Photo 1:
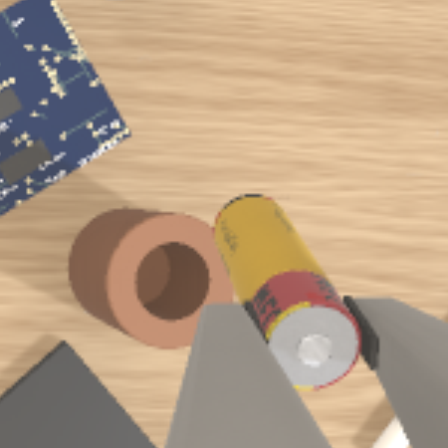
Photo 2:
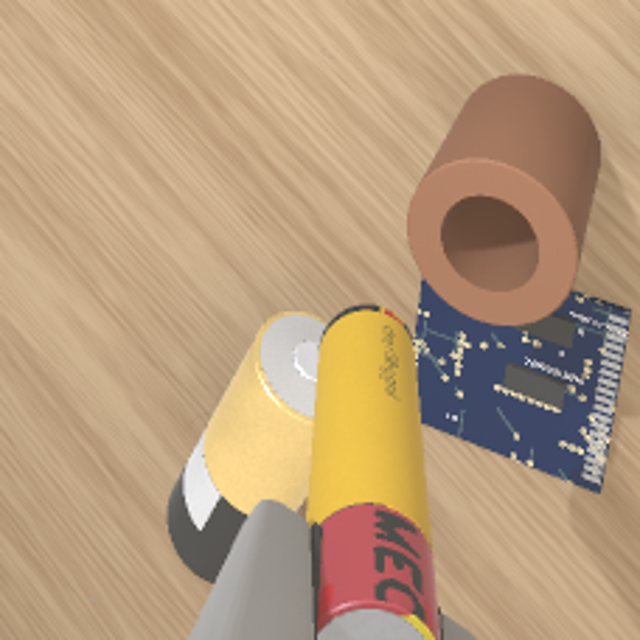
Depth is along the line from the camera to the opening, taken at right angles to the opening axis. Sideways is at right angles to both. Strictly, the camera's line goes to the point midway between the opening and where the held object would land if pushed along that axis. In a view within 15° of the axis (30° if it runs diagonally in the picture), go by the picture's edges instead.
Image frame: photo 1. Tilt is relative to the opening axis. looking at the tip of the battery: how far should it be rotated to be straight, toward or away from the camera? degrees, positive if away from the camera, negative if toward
-9°
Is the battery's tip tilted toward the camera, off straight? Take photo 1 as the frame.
No.
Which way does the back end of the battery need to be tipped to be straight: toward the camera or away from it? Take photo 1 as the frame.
The back end needs to be tipped away from the camera.
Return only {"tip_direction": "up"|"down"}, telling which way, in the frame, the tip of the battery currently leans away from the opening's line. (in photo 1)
{"tip_direction": "up"}
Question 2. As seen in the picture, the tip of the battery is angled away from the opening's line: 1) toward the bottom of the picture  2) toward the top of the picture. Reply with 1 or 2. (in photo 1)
2
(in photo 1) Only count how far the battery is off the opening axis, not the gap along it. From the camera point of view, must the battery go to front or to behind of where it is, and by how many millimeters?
To front, 4.3 mm
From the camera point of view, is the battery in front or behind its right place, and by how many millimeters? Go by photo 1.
Behind, 4.3 mm
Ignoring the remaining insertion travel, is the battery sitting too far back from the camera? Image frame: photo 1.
Yes.
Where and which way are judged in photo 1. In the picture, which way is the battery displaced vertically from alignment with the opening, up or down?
Up
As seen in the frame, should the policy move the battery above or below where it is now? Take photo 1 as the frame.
Below
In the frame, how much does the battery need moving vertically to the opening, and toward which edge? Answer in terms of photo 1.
13.6 mm, toward the bottom edge
